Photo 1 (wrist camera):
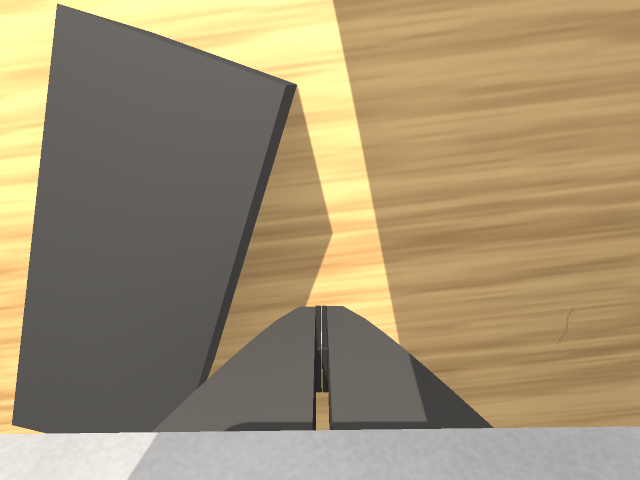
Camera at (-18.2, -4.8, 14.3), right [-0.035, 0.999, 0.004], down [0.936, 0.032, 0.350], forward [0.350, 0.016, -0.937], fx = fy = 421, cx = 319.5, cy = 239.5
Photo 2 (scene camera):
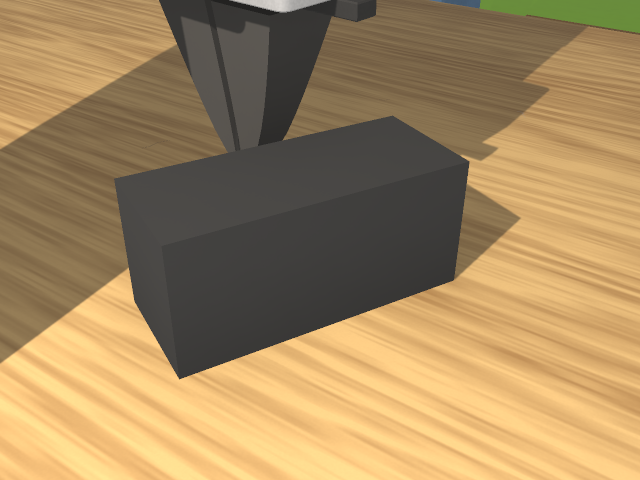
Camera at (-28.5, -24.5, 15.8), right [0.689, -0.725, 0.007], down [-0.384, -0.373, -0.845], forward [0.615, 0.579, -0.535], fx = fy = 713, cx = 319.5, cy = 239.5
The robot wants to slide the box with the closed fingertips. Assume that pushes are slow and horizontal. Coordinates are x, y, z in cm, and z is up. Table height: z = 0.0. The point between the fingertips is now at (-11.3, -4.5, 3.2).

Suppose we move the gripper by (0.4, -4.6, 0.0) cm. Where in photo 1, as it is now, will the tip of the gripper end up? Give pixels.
(170, 332)

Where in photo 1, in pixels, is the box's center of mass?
(163, 243)

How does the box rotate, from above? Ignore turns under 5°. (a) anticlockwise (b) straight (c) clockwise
c

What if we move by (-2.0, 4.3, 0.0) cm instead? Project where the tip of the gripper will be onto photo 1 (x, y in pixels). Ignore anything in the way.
(474, 268)

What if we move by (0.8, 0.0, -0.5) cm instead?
(320, 338)

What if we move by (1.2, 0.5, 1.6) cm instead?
(339, 392)

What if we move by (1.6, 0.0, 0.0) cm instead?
(319, 369)

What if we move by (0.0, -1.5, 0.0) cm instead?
(271, 323)
